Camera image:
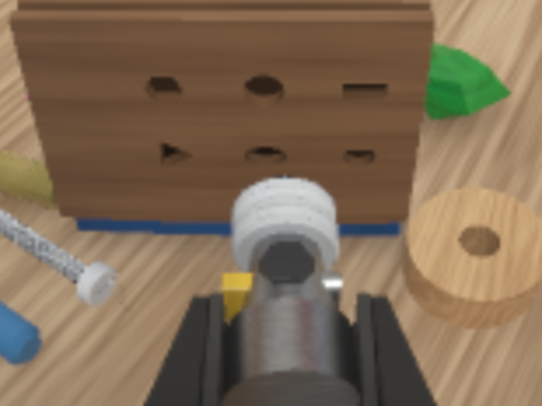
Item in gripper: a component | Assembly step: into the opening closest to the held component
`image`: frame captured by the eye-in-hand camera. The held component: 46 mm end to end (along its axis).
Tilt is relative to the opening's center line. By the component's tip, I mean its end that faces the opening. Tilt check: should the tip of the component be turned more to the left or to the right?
right

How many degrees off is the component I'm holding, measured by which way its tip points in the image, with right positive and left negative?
-2°

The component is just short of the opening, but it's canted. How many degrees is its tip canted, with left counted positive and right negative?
+2°

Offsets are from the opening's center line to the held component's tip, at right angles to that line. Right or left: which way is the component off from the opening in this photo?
It's off to the right.

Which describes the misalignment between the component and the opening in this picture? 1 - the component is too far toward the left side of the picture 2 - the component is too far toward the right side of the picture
2

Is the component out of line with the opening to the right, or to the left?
right

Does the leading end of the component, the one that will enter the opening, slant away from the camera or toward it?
away

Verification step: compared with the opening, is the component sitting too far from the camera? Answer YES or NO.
NO

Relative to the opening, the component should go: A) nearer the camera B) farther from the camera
B

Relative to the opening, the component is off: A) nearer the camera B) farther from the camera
A
